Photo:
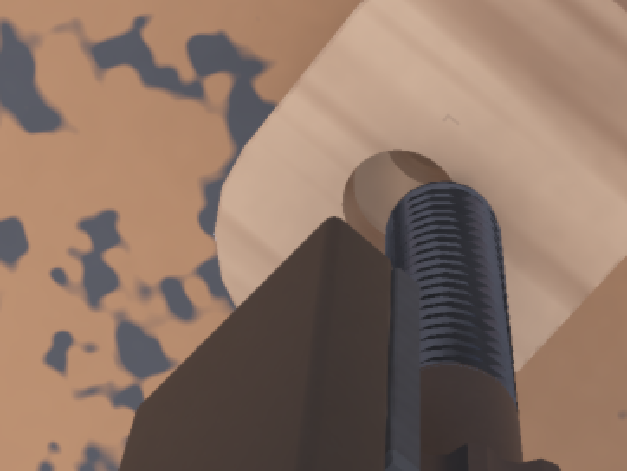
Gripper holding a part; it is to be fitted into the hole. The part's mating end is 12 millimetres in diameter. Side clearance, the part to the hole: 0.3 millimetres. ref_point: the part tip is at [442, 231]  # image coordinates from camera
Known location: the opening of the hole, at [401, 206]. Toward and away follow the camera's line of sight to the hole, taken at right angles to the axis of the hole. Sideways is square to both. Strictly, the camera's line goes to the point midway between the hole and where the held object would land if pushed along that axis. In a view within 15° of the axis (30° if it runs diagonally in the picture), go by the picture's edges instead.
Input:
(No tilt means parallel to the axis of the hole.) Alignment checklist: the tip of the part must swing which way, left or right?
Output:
right
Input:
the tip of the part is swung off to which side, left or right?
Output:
left
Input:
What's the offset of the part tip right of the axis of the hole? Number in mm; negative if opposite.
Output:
5.0
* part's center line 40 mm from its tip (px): [449, 437]
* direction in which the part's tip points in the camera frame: [0.03, -0.33, 0.94]
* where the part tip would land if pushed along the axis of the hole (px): [449, 216]
